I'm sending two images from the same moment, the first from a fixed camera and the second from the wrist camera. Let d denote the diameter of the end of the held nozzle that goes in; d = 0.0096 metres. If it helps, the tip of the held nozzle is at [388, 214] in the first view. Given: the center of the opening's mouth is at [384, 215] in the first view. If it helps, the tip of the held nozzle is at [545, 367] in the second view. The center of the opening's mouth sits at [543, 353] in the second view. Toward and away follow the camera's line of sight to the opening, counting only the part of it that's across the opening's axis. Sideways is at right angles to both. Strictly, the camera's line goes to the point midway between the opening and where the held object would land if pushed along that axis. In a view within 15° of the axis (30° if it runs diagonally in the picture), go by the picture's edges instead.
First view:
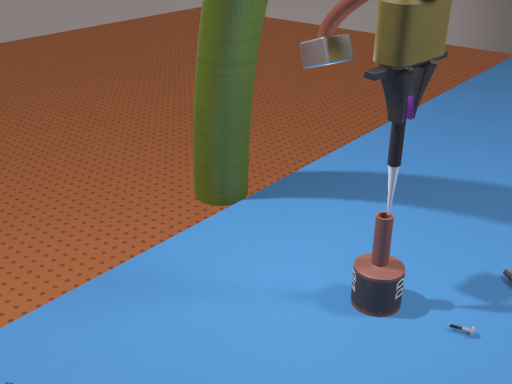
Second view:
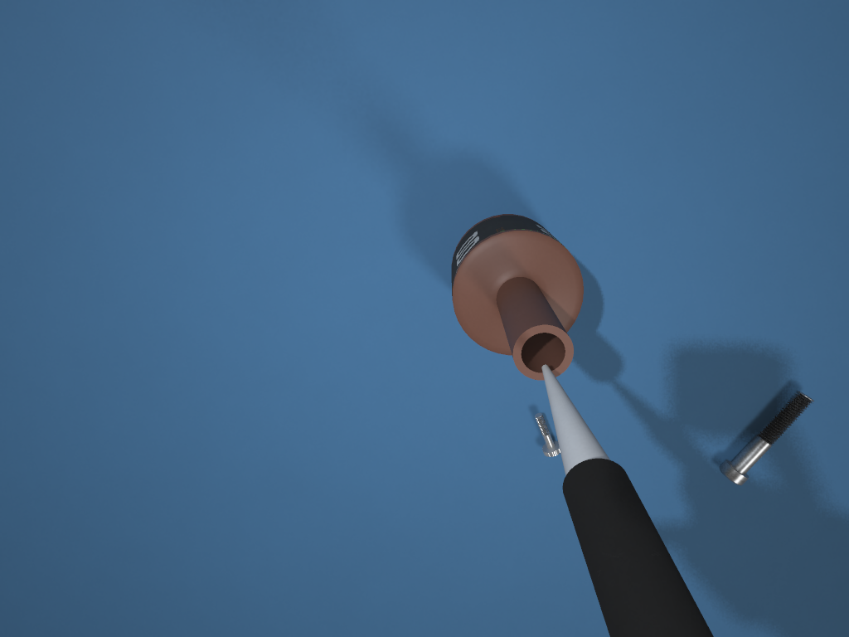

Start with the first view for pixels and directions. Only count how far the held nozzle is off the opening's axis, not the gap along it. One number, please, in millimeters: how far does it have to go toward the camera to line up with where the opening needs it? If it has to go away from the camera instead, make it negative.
-1.7 mm
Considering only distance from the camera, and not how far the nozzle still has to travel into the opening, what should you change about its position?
Move it farther from the camera
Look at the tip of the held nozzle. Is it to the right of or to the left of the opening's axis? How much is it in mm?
3.1 mm right
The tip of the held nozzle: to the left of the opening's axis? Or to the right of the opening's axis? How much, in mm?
3.1 mm right
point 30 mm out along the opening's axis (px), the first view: [388, 186]
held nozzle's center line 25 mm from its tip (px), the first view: [391, 190]
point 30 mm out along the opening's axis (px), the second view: [566, 406]
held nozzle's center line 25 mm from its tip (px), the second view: [564, 413]
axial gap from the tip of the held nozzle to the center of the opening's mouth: 2.1 mm
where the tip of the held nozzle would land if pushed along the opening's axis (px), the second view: [543, 364]
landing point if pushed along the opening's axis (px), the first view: [388, 216]
